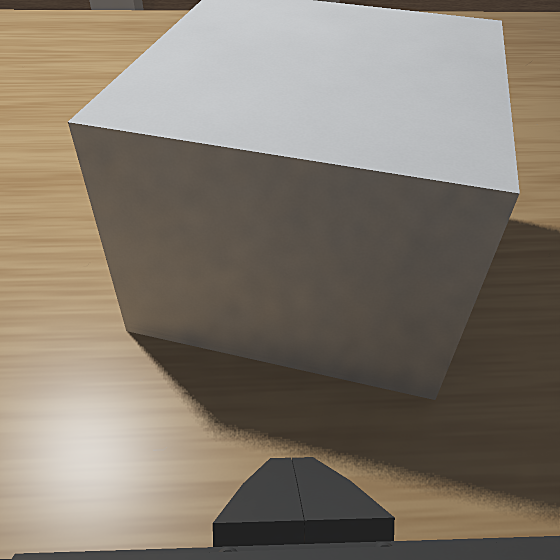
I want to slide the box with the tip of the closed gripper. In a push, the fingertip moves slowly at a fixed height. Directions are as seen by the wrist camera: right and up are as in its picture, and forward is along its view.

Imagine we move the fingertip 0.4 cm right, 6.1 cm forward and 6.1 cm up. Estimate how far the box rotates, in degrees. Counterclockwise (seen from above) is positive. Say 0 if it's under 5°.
0
